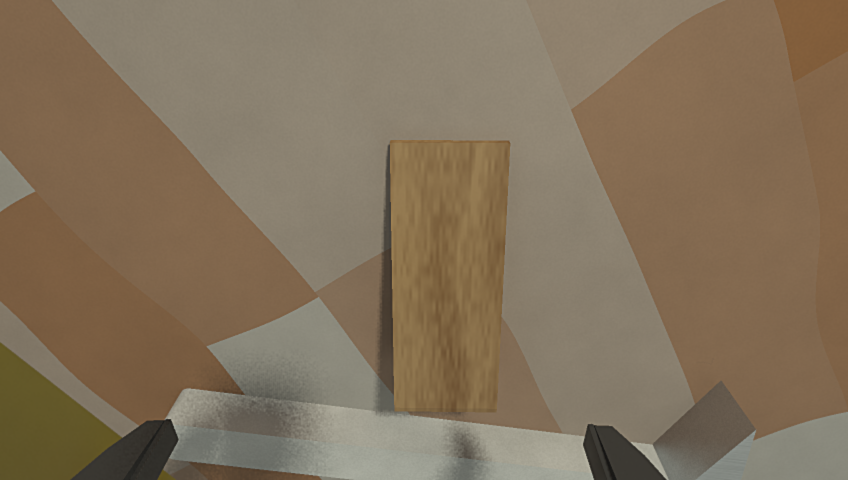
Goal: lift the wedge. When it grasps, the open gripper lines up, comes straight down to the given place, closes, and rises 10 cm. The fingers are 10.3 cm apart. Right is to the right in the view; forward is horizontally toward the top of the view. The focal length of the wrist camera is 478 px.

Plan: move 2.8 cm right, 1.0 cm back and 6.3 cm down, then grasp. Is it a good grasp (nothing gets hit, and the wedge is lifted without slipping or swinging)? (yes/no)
yes
